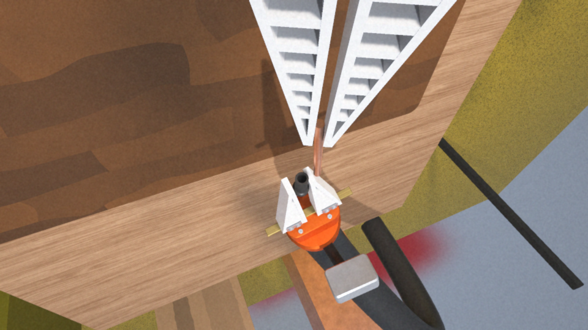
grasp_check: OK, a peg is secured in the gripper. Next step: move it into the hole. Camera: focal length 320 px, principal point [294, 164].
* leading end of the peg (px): [317, 173]
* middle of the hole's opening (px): [301, 178]
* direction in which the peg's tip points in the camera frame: [0.05, 0.38, 0.92]
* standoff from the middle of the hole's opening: 12.2 mm
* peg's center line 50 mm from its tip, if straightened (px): [325, 138]
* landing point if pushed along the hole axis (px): [315, 179]
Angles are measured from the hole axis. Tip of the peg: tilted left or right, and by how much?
Right by 4°
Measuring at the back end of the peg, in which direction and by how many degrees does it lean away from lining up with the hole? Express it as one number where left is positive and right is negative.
+4°
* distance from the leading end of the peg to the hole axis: 9.2 mm
